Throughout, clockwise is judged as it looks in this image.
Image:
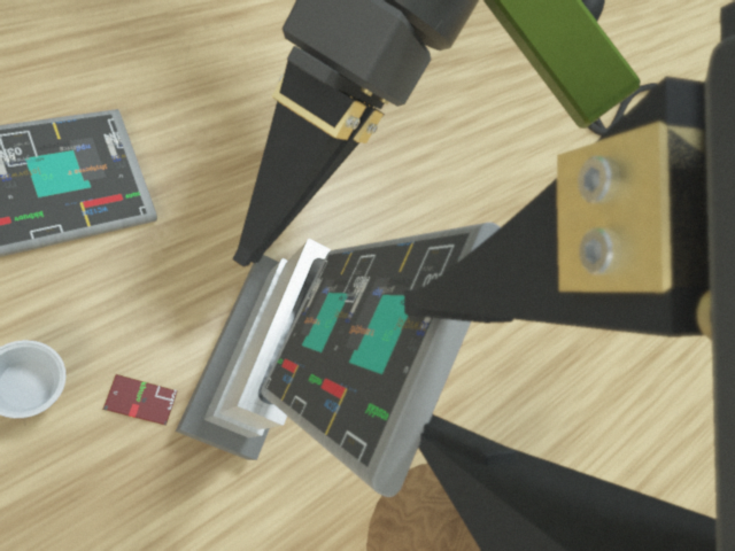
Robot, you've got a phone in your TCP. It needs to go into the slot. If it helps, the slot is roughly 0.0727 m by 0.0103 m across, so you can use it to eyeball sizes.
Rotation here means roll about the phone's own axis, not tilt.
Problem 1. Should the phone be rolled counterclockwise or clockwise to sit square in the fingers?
counterclockwise

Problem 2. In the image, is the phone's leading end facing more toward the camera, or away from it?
away

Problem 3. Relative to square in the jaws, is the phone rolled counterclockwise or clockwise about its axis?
clockwise
